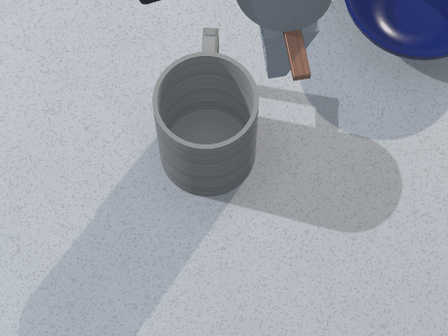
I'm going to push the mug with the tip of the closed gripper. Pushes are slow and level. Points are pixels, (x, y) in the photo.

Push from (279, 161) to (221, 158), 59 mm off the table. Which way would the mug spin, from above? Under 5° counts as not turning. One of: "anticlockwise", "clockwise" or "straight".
clockwise
